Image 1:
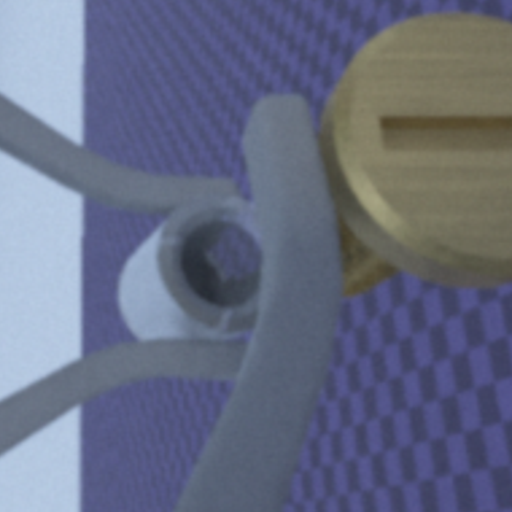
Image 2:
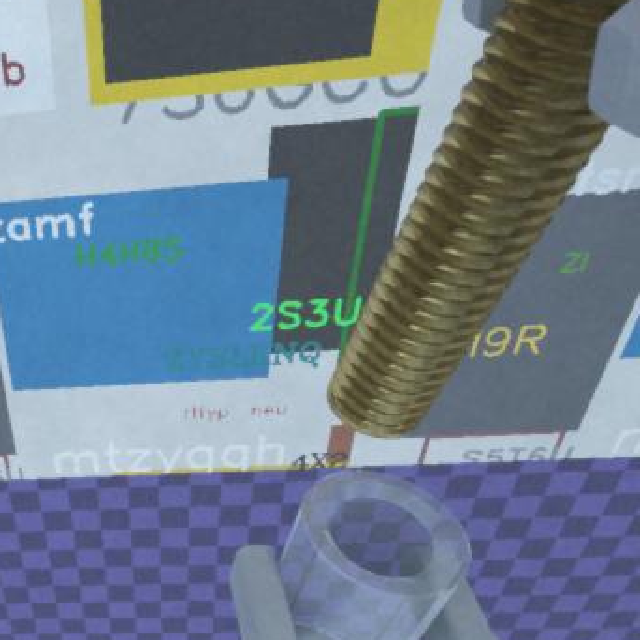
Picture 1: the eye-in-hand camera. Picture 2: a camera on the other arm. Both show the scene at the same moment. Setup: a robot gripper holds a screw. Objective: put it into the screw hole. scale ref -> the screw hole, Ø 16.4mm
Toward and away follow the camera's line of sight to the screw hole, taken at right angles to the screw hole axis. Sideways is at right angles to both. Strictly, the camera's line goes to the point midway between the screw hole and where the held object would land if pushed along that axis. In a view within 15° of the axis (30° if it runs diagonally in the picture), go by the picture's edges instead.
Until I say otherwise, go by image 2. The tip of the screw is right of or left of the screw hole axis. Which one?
left

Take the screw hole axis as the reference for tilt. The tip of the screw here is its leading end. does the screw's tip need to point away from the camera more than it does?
no

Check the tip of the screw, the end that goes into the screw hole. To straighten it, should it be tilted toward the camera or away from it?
Toward the camera

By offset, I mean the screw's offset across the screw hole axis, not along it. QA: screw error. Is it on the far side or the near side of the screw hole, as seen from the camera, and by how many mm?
Far side, 14.2 mm

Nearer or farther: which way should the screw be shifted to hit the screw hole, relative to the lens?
Nearer

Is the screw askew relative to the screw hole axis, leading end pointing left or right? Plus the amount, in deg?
left, 4°

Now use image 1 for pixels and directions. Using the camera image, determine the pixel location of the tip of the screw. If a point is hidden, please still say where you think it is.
(334, 254)

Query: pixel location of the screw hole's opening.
(225, 261)

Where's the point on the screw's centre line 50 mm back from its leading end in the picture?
(406, 193)

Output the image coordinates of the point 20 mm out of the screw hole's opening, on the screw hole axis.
(251, 243)

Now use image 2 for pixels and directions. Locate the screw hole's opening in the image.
(384, 527)

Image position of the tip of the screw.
(372, 404)

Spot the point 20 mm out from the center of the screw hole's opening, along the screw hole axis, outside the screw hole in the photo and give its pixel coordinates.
(431, 441)

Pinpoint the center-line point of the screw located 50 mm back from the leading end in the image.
(527, 119)

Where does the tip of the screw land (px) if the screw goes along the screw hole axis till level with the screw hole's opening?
(352, 451)

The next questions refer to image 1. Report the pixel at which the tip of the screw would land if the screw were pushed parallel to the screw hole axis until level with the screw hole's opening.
(315, 263)

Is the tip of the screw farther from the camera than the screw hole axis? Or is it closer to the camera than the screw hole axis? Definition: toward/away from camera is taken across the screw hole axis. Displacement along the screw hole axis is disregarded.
farther

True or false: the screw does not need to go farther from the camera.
True
